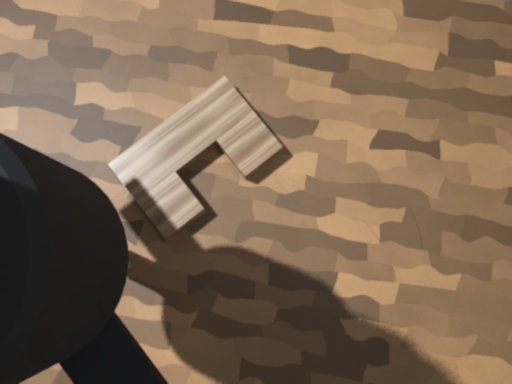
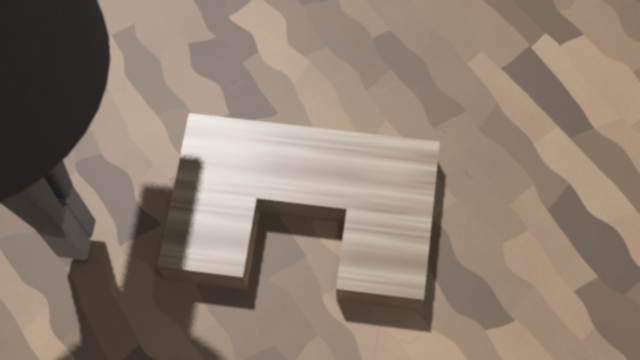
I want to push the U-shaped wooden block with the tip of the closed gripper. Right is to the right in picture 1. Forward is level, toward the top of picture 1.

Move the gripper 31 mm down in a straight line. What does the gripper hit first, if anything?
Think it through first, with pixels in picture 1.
Path of the gripper's tip: (117, 261) to (133, 260)
Height above the table: 8 mm to -23 mm
After 9 mm, a finger hits the table at (121, 247).
Answer: The table
